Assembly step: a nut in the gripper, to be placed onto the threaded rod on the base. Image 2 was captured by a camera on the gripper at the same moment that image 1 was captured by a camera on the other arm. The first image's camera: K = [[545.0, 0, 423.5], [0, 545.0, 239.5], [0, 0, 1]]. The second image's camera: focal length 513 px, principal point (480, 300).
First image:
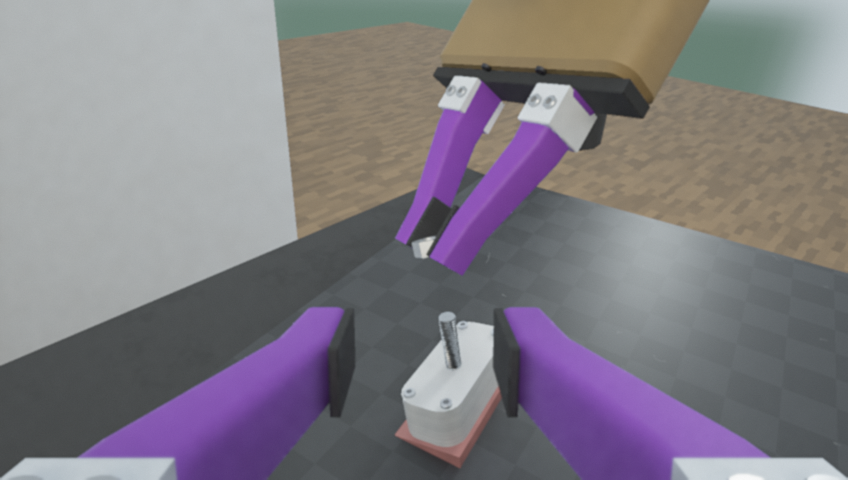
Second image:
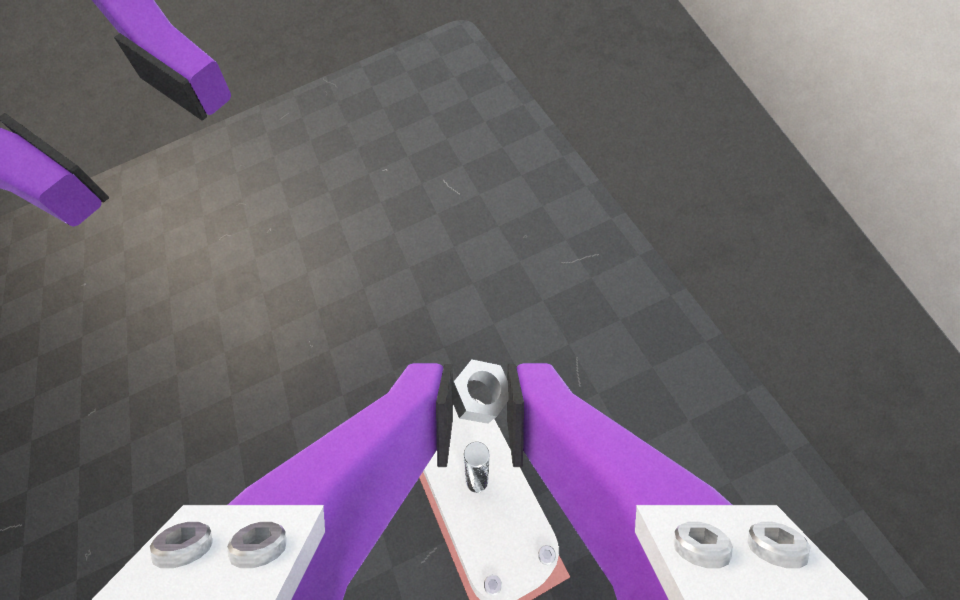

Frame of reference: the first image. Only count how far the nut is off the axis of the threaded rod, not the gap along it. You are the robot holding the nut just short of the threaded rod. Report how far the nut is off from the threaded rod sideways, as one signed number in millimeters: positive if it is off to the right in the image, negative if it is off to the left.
-2.6 mm
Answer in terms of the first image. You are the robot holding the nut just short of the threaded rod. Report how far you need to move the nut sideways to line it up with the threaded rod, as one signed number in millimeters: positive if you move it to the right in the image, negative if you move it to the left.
+2.6 mm
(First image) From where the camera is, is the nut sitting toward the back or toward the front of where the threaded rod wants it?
front
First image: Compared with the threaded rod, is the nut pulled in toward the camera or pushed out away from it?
Pulled in
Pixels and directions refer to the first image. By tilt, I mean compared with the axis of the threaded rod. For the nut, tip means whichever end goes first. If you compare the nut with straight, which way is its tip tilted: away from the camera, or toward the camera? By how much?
Toward the camera, 18 degrees
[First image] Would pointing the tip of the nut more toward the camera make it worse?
Yes
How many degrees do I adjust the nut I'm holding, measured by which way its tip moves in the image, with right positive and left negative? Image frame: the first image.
-4°
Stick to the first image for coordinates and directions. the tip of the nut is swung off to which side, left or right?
right
